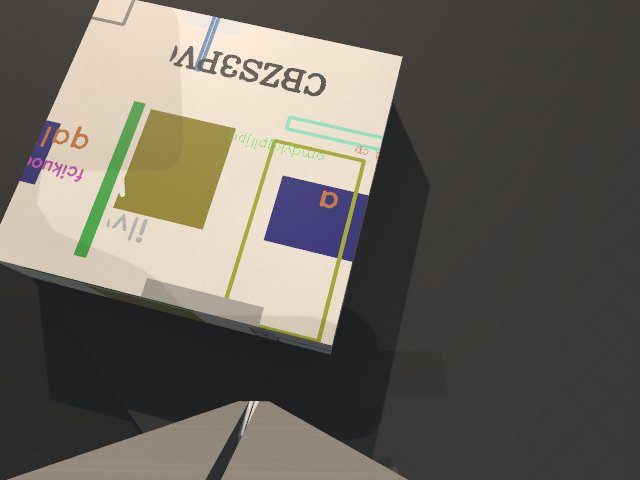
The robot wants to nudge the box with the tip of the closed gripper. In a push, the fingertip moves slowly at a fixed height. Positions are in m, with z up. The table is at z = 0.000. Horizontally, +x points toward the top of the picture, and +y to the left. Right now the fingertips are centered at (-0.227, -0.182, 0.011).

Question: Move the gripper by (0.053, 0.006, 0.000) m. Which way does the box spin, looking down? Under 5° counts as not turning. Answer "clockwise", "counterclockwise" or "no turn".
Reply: counterclockwise

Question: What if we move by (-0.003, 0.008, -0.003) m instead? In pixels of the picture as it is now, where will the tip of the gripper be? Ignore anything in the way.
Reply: (221, 438)

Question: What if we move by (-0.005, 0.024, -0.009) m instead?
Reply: (159, 446)
